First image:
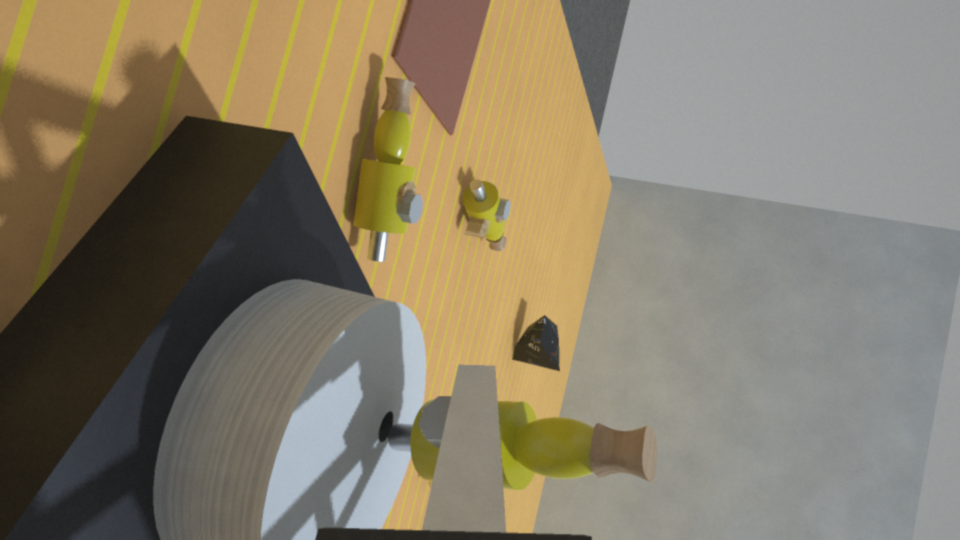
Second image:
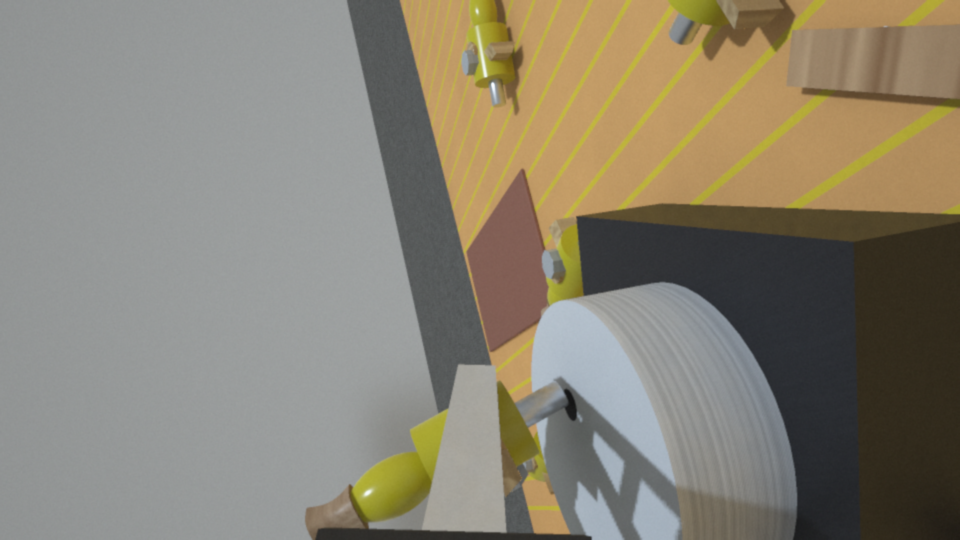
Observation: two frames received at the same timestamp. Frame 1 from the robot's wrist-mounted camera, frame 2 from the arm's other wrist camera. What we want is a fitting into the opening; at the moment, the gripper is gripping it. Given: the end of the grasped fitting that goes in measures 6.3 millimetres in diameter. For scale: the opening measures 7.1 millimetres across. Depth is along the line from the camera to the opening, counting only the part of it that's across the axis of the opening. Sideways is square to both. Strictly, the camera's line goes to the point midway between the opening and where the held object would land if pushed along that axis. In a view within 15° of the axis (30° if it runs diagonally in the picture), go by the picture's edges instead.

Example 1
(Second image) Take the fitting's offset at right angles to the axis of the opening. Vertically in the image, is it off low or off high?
High

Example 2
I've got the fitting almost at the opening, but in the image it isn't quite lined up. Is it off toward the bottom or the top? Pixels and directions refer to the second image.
top

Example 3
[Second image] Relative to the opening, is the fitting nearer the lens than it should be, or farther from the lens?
Nearer

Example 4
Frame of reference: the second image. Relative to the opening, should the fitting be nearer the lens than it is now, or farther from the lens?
Farther

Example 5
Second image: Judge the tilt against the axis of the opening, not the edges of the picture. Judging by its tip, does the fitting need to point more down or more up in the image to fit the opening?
down

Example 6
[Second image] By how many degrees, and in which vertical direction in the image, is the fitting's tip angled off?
16° up

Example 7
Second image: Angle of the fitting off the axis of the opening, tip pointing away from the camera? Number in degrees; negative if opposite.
-13

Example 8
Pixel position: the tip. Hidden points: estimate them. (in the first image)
(395, 436)

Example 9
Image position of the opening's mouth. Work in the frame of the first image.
(386, 426)

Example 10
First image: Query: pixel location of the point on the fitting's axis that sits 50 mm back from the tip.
(595, 450)

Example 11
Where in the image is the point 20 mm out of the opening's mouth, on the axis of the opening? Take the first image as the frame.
(464, 451)

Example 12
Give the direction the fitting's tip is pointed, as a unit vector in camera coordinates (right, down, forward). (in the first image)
[-0.86, 0.08, 0.50]

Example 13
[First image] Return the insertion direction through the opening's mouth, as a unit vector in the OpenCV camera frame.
[-0.93, -0.20, 0.30]

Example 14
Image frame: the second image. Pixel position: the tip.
(561, 392)

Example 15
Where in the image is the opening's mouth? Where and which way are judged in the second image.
(569, 404)

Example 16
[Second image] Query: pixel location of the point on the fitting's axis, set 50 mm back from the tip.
(361, 504)

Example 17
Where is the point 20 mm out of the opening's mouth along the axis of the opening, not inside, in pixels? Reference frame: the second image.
(486, 424)

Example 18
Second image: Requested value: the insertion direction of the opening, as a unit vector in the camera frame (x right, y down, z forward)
[0.95, -0.16, 0.27]

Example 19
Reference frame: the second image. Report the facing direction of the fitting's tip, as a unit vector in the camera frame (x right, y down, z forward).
[0.88, -0.46, 0.11]

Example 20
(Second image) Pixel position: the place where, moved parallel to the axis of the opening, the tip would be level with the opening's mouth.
(569, 390)

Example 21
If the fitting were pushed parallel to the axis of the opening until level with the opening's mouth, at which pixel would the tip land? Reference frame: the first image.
(388, 434)

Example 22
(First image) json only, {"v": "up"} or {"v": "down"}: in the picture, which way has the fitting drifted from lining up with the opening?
{"v": "down"}
